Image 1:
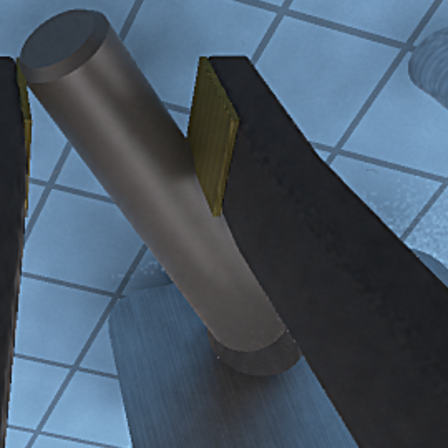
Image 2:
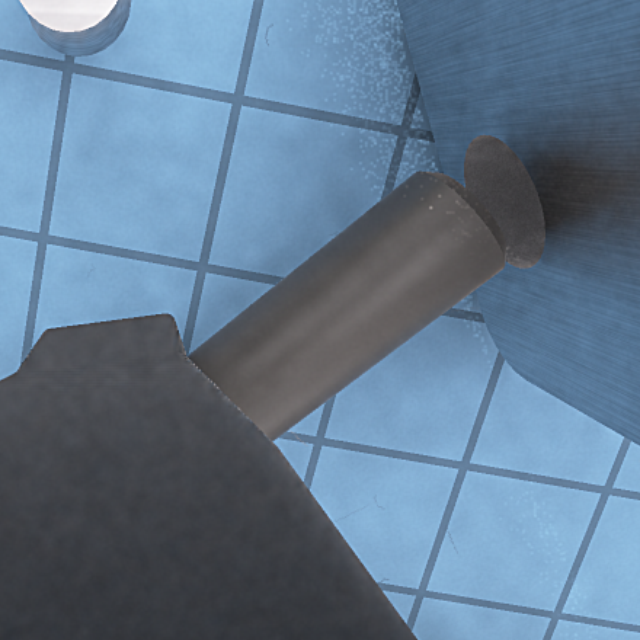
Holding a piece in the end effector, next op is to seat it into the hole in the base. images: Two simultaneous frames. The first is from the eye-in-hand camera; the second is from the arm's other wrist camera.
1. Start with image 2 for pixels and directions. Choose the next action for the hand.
Tilt the piece's tail end 18 degrees toward the top of the picture and 6 degrees to the near side, pivoting on its leading end. Move the piece 1.4 mm to the near side. Then slide it straight in.
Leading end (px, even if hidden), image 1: (251, 315)
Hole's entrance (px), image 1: (255, 333)
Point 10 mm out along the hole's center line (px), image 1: (251, 305)
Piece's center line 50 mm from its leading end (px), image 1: (154, 177)
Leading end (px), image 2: (467, 212)
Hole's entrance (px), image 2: (501, 202)
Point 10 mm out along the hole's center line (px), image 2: (438, 227)
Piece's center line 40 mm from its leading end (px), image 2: (266, 369)
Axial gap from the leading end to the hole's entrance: 4.6 mm
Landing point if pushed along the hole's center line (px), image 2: (496, 201)
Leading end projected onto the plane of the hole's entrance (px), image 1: (253, 328)
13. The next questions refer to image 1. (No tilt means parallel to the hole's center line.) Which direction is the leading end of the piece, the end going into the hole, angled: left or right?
right
